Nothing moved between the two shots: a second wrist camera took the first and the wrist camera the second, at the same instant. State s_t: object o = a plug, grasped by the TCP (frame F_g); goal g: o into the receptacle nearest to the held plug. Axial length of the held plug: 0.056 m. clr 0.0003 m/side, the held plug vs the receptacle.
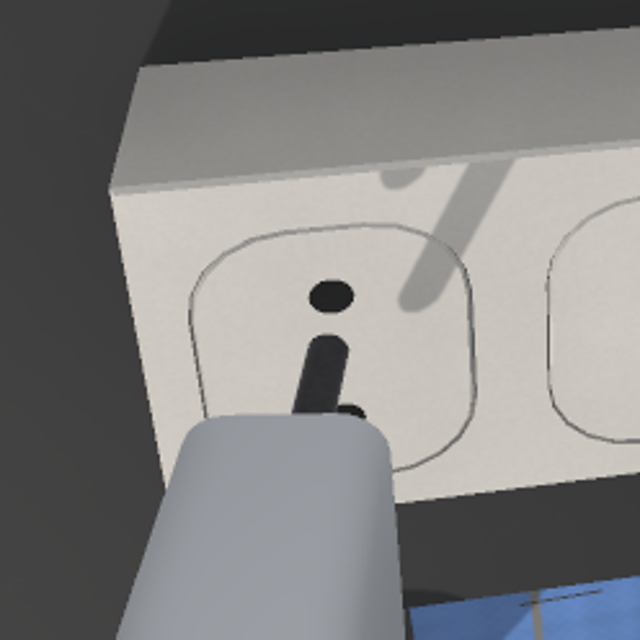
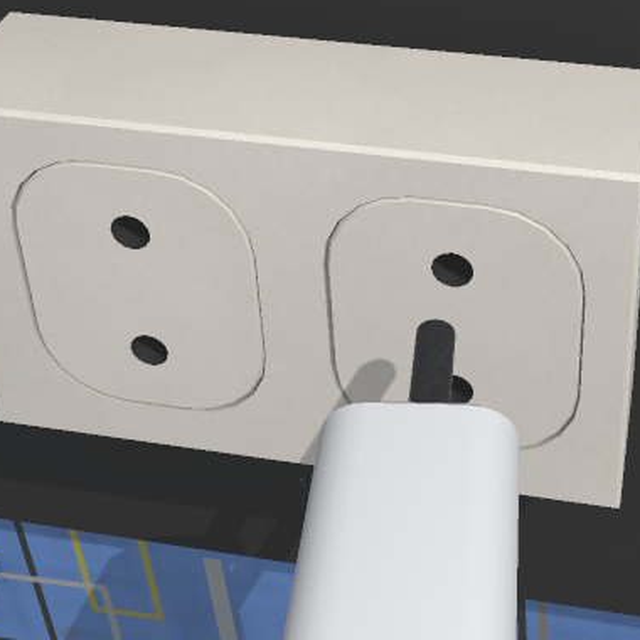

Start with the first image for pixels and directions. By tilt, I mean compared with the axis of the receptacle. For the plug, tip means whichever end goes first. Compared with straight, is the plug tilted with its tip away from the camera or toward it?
It's tilted with its tip away from the camera.
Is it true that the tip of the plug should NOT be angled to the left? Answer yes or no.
no
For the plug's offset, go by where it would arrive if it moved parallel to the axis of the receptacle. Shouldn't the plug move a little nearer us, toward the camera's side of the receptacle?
No
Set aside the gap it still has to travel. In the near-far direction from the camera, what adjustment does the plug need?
Move it farther from the camera.
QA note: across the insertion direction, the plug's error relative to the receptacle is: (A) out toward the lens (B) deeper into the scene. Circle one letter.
A
